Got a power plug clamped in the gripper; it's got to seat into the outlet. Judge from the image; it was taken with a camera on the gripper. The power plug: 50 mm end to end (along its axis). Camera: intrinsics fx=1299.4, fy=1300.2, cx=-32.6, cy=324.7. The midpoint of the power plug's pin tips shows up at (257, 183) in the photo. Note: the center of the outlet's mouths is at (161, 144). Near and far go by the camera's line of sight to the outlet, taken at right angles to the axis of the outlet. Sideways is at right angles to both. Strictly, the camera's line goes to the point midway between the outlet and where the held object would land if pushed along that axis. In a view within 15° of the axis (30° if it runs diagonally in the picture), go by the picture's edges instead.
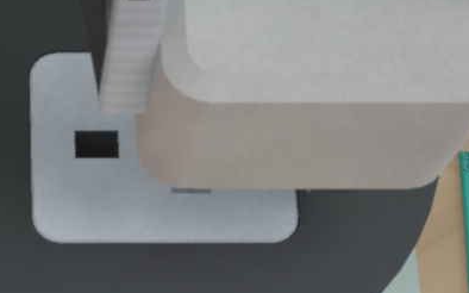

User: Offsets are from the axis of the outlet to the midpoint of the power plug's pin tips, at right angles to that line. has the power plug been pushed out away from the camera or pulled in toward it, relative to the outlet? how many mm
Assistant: pulled in toward the camera, 4.2 mm
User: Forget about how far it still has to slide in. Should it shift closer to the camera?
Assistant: No
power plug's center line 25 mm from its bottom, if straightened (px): (294, 110)
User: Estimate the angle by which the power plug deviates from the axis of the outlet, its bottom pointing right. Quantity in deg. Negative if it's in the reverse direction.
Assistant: 0
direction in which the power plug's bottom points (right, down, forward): [0.00, 0.31, 0.95]
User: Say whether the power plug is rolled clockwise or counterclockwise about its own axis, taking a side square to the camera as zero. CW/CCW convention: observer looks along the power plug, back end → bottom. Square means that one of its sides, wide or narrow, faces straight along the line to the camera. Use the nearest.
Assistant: counterclockwise
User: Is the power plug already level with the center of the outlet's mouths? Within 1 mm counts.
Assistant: no
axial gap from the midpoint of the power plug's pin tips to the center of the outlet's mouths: 7.2 mm
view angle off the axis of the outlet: 27 deg
